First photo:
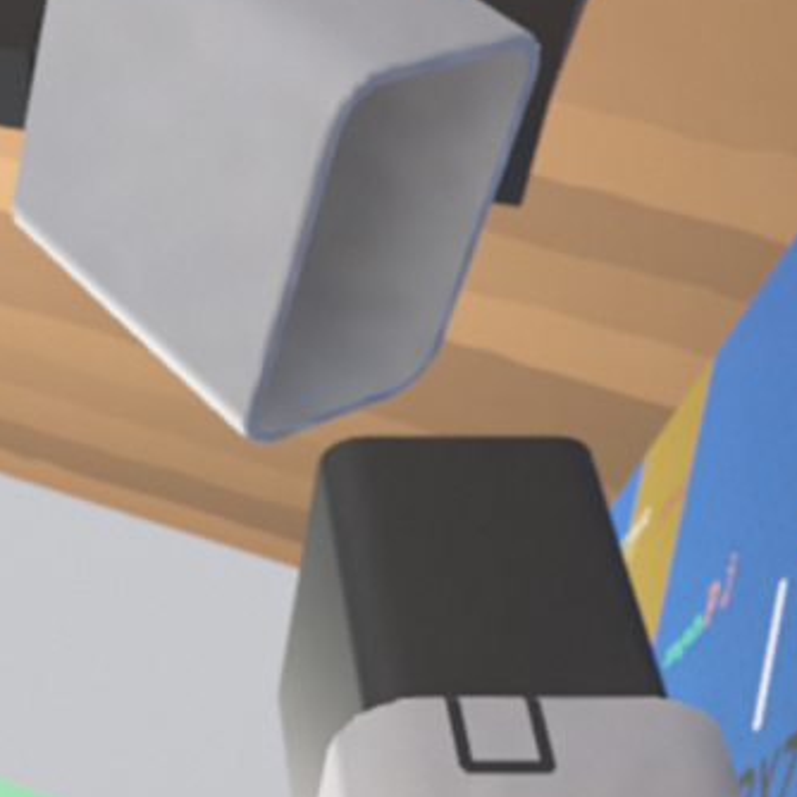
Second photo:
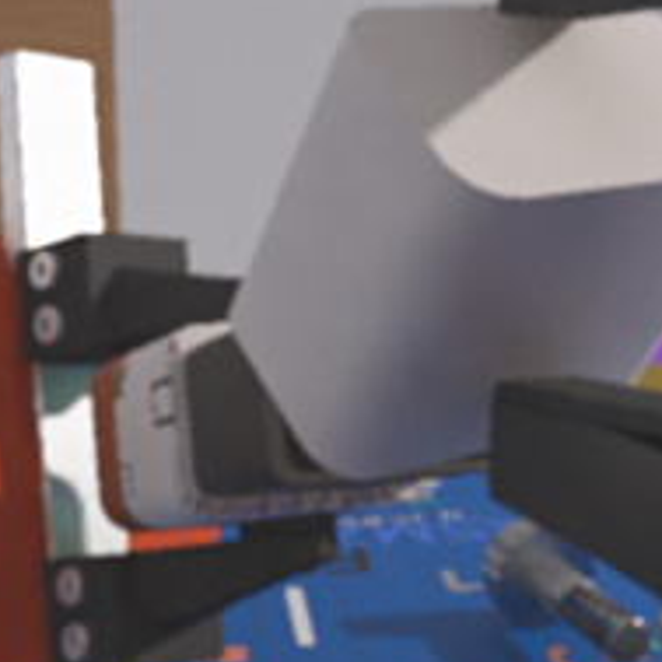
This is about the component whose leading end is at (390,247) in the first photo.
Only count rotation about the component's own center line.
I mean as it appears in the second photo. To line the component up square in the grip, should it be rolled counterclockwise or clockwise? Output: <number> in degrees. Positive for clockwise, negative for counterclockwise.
9
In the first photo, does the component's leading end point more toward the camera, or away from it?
Toward
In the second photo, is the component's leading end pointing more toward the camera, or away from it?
Away
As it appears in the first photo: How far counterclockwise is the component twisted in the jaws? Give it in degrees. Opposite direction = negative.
-9
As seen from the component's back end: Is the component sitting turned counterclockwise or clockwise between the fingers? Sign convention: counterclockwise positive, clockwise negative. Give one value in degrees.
9
